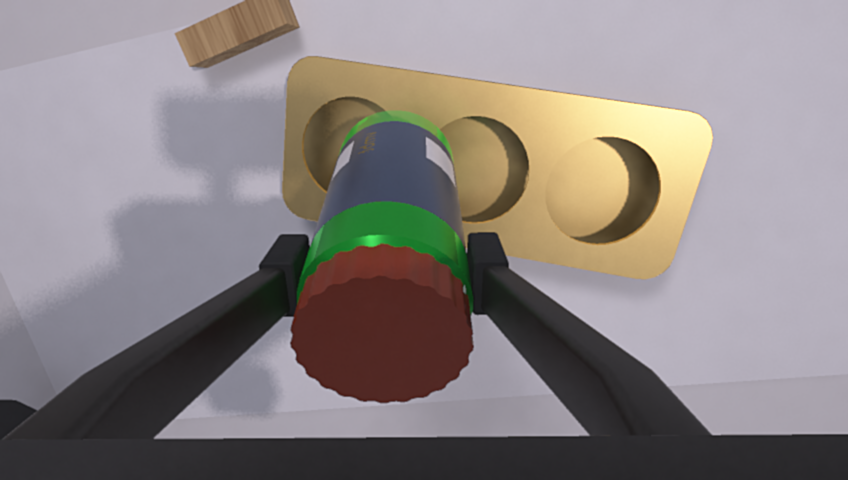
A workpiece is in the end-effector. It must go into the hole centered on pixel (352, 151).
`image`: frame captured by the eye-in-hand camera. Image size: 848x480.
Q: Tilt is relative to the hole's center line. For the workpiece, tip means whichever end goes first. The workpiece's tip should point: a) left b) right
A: b
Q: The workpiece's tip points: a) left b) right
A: a
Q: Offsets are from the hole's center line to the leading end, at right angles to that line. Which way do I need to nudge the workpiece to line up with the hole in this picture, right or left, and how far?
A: Left, 24 mm
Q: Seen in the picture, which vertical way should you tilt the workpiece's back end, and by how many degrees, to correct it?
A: Up, 17°
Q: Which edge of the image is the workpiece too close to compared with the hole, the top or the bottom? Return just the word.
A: bottom
